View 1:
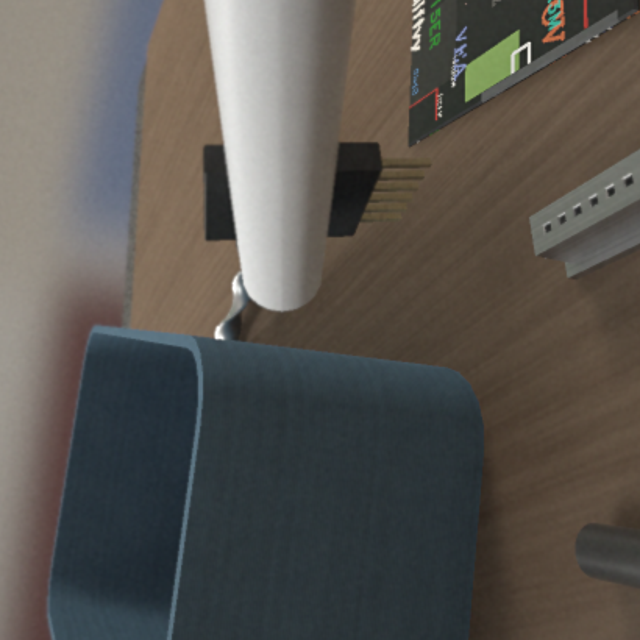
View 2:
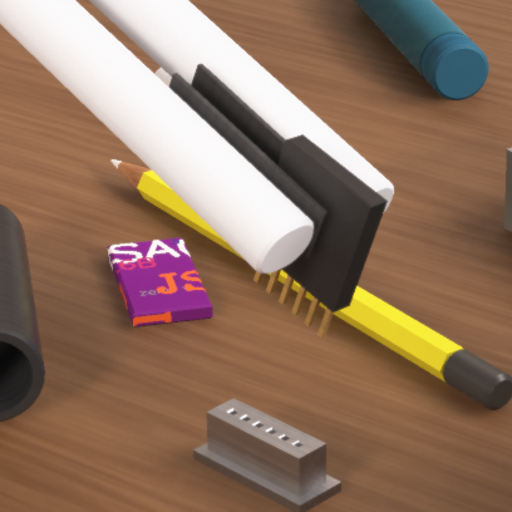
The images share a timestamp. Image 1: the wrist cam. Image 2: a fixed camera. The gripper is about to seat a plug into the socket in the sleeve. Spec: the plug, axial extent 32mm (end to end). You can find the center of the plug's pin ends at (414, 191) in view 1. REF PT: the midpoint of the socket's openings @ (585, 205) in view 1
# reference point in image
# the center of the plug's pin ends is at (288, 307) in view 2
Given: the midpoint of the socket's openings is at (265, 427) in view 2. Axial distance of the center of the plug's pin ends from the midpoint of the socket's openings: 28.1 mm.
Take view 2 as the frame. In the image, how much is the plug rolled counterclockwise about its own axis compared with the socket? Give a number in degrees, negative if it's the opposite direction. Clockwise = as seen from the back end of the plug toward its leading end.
0.0

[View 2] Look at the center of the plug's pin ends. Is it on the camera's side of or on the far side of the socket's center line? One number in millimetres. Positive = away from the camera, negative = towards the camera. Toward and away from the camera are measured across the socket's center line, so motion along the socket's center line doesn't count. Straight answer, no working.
-4.0

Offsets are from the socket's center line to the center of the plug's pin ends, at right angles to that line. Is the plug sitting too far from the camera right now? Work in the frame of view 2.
No

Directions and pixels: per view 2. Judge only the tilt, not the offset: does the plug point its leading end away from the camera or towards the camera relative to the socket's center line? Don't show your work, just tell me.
away

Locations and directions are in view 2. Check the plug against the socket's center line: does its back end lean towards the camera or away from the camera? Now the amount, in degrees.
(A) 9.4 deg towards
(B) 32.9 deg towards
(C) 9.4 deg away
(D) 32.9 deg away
A

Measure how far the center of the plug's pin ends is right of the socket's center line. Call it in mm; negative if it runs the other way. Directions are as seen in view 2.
4.7

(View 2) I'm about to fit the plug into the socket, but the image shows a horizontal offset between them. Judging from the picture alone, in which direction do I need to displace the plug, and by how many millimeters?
Left, 4.7 mm.

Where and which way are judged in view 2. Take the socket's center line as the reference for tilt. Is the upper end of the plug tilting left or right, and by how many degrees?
Right, 15.8 degrees

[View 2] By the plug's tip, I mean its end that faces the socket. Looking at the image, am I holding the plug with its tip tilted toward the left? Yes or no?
Yes

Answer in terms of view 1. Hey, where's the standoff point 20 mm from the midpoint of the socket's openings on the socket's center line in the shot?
(482, 181)

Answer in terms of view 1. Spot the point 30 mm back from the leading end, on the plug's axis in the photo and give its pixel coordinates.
(218, 196)

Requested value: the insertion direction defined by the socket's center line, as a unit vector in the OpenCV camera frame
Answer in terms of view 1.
[0.92, 0.16, 0.36]

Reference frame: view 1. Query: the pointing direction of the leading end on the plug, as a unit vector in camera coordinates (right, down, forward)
[0.99, -0.03, 0.12]

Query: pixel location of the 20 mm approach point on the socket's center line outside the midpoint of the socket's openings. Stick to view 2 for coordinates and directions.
(263, 336)

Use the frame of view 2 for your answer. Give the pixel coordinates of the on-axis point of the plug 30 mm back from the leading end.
(333, 178)

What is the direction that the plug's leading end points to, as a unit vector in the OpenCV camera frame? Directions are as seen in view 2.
[-0.23, 0.81, 0.54]

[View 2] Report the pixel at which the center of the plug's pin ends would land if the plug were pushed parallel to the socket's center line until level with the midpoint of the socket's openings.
(290, 438)

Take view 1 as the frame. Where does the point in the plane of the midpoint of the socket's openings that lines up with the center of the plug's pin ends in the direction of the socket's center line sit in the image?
(558, 224)
